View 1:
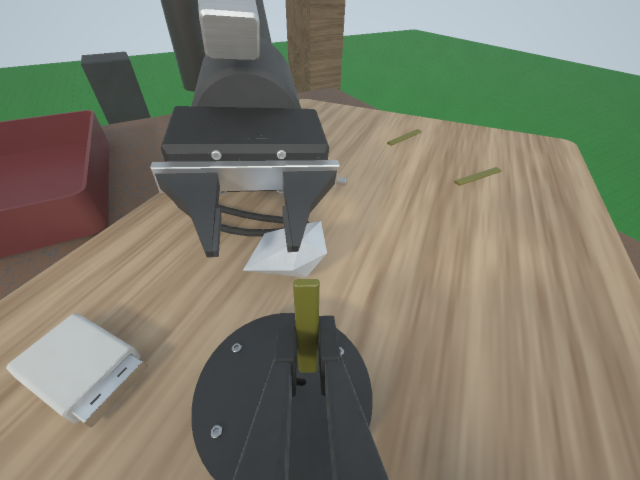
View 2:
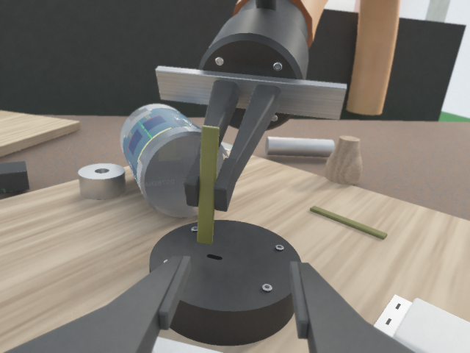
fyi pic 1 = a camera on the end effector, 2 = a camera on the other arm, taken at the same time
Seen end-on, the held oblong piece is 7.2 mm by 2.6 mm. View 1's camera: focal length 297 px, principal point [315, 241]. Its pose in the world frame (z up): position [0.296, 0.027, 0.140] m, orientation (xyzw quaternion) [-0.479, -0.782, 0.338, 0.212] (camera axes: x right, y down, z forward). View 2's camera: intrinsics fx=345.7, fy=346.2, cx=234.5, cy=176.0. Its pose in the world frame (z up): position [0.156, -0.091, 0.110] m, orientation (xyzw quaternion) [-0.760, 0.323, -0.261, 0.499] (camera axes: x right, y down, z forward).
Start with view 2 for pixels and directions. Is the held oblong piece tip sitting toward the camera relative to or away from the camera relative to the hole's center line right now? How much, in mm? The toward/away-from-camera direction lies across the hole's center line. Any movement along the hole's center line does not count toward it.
Toward, 0.3 mm
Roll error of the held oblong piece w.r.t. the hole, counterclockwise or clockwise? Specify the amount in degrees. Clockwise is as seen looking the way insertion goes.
Counterclockwise, 4 deg
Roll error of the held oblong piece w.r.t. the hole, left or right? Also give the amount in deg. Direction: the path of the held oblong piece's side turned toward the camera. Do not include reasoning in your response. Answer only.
Right, 4 deg
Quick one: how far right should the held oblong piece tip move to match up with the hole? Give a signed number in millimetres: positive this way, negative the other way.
4.8
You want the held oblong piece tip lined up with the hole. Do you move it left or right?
Right
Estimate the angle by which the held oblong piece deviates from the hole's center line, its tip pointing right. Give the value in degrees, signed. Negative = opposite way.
0
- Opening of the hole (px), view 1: [296, 381]
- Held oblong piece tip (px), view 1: [308, 369]
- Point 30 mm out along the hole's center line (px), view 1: [293, 344]
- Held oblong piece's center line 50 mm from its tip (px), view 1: [306, 289]
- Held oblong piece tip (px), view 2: [204, 242]
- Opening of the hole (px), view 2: [214, 257]
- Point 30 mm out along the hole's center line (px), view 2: [218, 198]
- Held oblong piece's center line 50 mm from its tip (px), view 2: [210, 134]
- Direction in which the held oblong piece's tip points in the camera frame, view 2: [-0.07, 0.93, 0.37]
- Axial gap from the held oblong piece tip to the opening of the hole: 7.8 mm
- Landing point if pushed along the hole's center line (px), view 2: [204, 257]
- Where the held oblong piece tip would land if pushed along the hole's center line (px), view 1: [308, 377]
